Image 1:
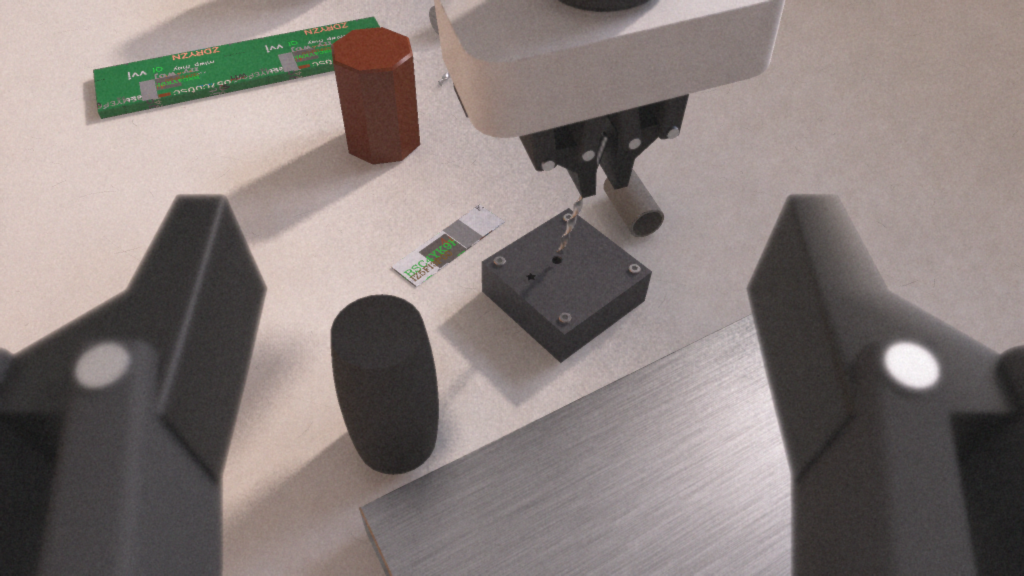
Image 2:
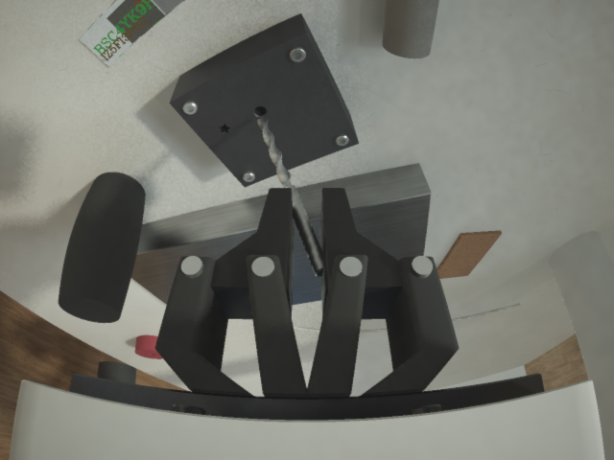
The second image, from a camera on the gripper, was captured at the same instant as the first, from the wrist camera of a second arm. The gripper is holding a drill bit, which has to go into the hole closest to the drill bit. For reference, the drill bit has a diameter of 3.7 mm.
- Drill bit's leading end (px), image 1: (559, 253)
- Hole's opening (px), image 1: (556, 259)
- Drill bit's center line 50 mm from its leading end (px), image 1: (595, 160)
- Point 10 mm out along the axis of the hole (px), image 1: (558, 244)
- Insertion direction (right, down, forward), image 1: [-0.02, 0.65, 0.76]
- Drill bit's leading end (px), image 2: (262, 120)
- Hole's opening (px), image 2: (260, 111)
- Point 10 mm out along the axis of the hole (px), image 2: (260, 128)
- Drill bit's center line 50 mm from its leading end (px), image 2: (306, 232)
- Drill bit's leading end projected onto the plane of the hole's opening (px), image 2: (262, 112)
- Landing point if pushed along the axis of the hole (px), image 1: (558, 260)
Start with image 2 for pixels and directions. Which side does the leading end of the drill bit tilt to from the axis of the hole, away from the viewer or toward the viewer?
Away
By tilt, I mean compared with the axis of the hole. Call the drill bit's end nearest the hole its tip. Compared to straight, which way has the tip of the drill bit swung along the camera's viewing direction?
Away from the camera
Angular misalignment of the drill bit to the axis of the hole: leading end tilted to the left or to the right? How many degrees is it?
Left, 13°
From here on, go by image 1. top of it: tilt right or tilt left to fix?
left
